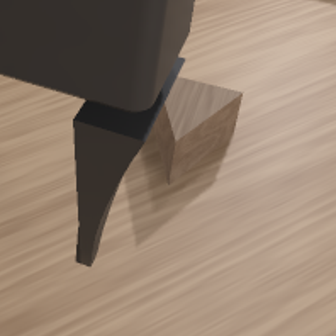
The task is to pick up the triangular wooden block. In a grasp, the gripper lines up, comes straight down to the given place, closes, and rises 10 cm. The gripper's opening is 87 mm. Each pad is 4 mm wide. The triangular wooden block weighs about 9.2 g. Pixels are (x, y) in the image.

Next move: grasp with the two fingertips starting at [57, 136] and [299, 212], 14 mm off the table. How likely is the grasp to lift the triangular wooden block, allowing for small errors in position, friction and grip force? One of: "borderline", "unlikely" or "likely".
unlikely
